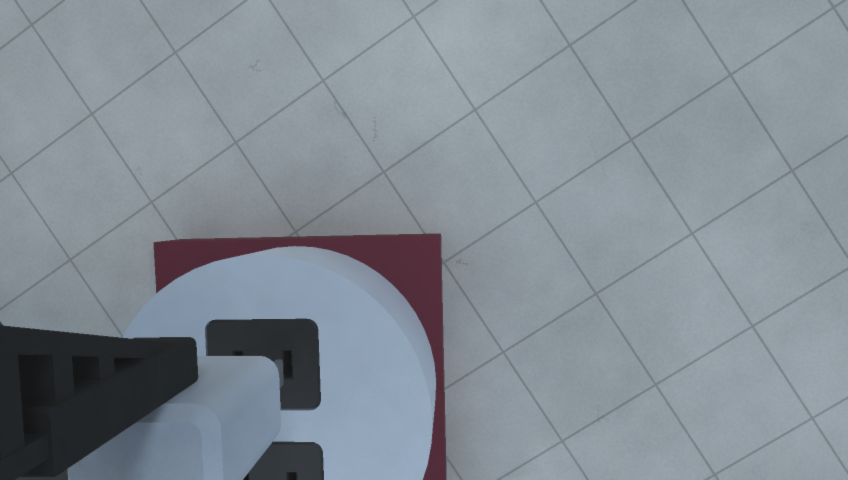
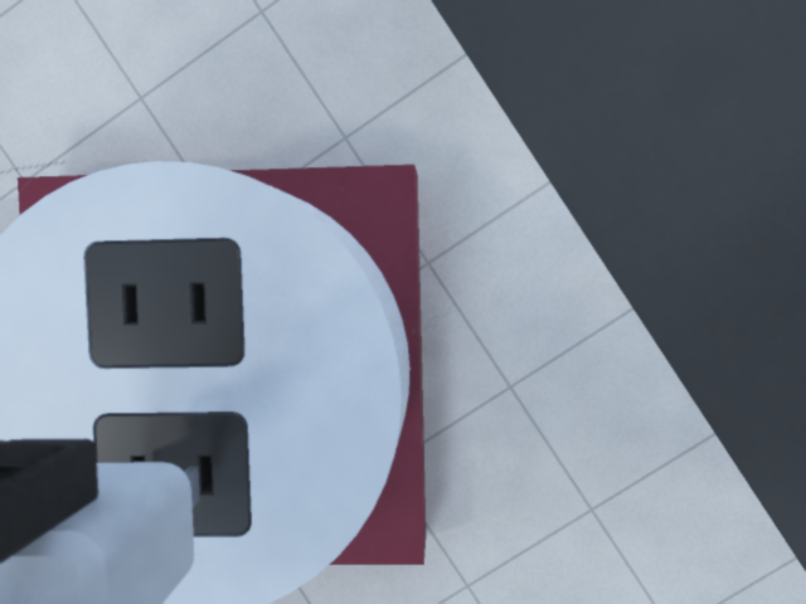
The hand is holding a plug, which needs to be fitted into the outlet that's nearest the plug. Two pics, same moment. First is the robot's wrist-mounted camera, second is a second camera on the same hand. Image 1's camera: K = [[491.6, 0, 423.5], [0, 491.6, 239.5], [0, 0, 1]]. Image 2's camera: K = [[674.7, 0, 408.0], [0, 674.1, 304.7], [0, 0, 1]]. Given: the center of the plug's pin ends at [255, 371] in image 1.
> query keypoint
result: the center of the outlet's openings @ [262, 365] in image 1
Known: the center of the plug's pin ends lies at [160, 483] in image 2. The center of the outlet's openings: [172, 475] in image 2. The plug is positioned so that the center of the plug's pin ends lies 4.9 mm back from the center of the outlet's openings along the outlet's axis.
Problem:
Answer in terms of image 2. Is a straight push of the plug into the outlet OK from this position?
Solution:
Yes. It's lined up and straight, so push it straight in.
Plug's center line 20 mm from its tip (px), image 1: [216, 403]
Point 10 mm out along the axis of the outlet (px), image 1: [246, 378]
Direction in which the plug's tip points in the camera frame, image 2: [0.05, -0.07, 1.00]
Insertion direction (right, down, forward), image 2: [0.05, -0.06, 1.00]
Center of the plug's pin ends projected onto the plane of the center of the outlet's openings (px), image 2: [171, 474]
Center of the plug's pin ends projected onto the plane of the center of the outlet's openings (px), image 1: [262, 365]
